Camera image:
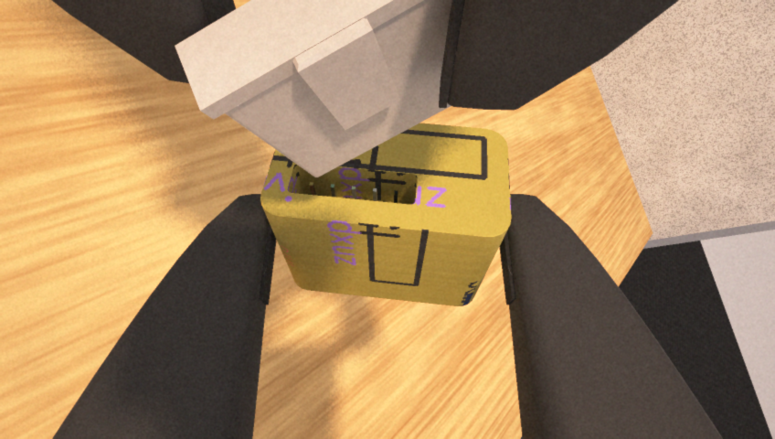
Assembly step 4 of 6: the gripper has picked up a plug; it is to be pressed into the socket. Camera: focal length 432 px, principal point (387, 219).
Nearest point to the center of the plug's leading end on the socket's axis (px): (344, 97)
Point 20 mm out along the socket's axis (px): (345, 105)
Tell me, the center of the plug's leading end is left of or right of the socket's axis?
Right
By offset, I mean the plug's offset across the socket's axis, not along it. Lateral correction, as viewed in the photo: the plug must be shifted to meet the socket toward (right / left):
Left
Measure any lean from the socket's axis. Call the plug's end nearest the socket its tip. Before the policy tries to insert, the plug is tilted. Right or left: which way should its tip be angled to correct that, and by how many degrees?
Left, 14 degrees
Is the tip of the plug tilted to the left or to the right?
The tip is tilted to the right.
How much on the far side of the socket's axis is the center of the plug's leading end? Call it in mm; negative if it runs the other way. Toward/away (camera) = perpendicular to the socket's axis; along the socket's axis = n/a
-5.2
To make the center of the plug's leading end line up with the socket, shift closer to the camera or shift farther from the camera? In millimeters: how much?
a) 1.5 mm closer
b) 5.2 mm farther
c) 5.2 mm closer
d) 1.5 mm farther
b
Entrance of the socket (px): (353, 183)
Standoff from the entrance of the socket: 21.7 mm
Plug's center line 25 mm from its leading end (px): (316, 14)
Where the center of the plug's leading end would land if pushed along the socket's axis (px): (379, 204)
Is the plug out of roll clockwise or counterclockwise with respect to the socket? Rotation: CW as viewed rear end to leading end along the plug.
Counterclockwise
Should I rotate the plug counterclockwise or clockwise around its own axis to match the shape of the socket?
Clockwise
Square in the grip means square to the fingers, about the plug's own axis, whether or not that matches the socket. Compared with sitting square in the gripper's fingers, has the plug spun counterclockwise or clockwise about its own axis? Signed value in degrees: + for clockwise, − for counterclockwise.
-32
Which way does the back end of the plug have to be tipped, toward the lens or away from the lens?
Away from the lens
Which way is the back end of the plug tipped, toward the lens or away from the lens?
Toward the lens
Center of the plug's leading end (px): (378, 121)
